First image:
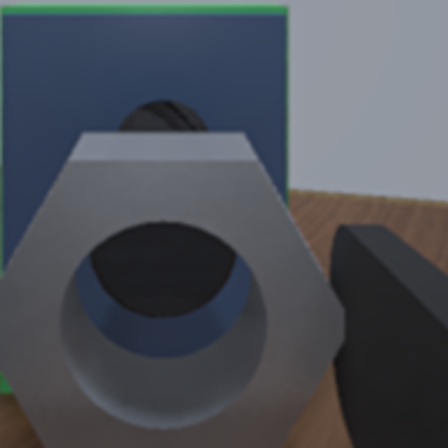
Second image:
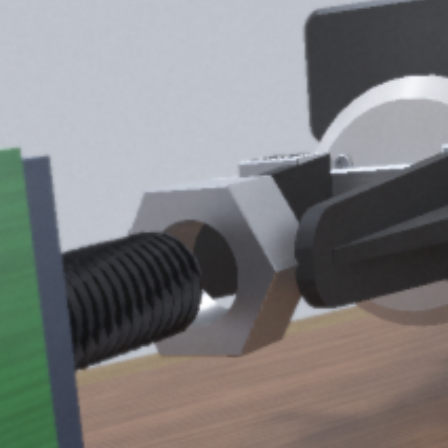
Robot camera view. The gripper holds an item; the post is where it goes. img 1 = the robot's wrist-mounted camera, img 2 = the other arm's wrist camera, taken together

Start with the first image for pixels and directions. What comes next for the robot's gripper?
It's lined up and straight, so push it straight on.
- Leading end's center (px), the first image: (163, 271)
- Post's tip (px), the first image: (163, 244)
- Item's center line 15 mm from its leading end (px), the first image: (163, 317)
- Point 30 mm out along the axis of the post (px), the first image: (163, 331)
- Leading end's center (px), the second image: (192, 273)
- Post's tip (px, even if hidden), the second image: (160, 283)
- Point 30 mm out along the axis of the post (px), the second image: (240, 258)
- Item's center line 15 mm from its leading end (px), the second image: (231, 261)
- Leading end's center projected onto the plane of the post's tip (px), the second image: (160, 283)
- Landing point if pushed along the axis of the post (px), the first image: (163, 244)
